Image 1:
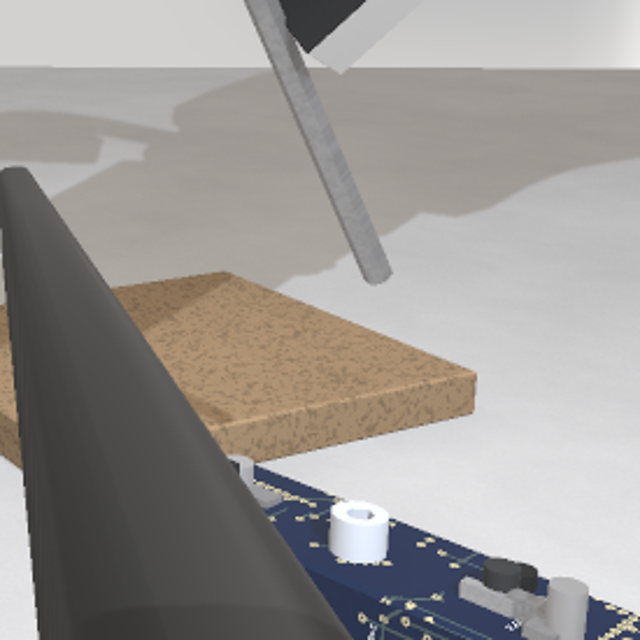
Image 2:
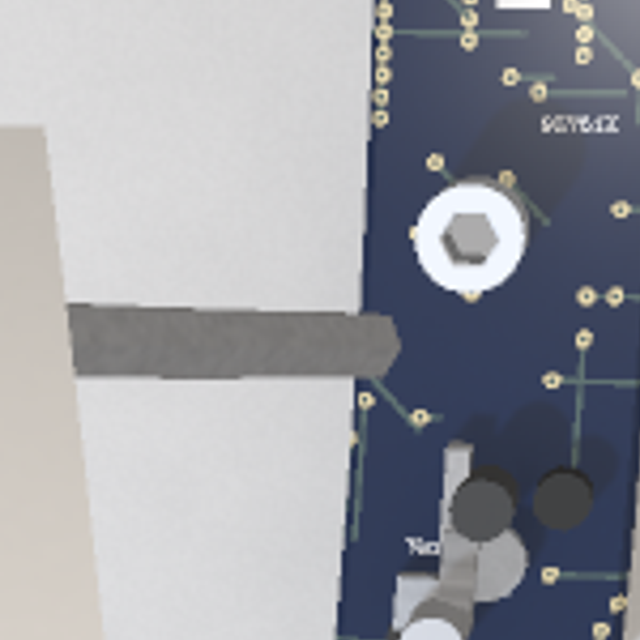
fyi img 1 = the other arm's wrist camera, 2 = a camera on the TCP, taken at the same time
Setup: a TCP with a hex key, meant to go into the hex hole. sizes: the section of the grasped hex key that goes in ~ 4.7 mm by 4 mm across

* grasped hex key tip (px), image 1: x=379, y=277
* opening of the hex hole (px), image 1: x=360, y=513
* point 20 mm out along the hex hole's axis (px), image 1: x=368, y=397
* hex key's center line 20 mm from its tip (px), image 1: x=335, y=175
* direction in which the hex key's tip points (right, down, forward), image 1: [0.44, 0.81, 0.39]
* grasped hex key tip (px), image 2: x=375, y=344
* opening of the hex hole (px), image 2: x=469, y=238
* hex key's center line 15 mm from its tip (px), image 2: x=227, y=343
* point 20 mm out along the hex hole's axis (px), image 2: x=442, y=274
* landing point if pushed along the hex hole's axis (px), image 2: x=445, y=258
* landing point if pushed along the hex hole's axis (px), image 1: x=362, y=519
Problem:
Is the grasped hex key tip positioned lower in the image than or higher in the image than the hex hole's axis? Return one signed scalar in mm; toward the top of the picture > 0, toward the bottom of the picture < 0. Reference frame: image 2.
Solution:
-1.6
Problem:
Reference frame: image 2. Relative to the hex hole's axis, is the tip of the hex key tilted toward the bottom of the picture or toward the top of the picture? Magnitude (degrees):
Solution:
down, 9 degrees
